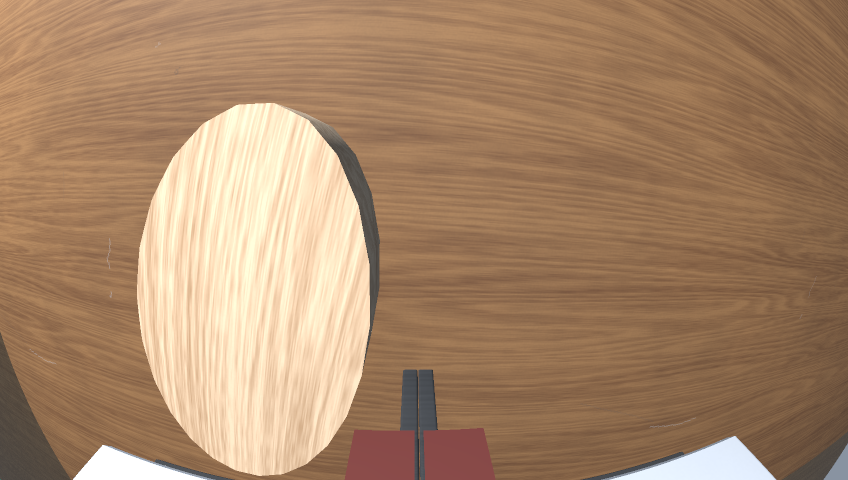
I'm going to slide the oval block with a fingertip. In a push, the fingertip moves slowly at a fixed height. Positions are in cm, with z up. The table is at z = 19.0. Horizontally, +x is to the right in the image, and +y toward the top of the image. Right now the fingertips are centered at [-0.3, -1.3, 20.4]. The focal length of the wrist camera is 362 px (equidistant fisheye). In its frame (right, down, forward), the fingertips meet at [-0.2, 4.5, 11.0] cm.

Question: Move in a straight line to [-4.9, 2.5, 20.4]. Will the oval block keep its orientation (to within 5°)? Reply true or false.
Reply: false

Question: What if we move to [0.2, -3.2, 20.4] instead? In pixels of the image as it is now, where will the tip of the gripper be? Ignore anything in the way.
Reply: [432, 423]

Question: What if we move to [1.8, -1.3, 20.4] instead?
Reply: [484, 380]
